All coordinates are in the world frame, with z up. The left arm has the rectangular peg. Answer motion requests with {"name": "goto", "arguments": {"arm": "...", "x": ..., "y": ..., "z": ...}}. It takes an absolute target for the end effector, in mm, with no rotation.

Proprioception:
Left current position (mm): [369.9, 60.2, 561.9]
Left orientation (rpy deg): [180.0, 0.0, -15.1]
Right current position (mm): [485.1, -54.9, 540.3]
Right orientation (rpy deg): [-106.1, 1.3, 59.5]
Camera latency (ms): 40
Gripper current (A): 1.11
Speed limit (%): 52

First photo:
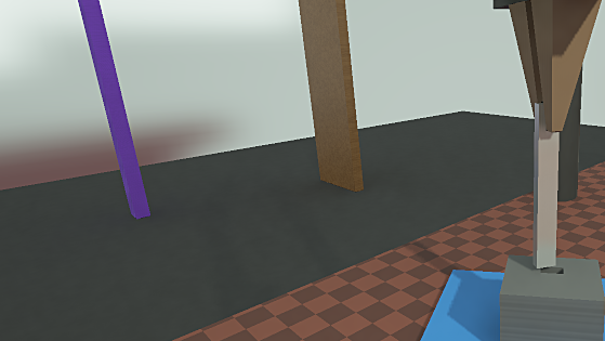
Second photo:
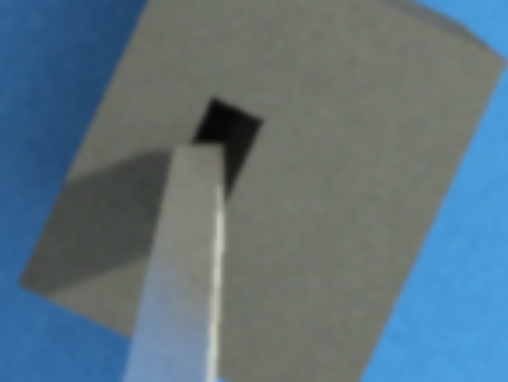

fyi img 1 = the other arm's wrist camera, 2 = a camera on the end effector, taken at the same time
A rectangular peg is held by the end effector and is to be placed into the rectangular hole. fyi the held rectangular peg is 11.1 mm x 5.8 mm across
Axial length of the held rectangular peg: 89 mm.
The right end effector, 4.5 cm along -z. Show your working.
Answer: Now at [485.1, -54.9, 540.3]
Move by [0.0, 0.0, -45.0]
x: 485.1 + 0.0 = 485.1
y: -54.9 + 0.0 = -54.9
z: 540.3 - 45.0 = 495.3
Final answer: {"name": "goto", "arguments": {"arm": "right", "x": 485.1, "y": -54.9, "z": 495.3}}
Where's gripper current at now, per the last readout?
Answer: 1.11 A
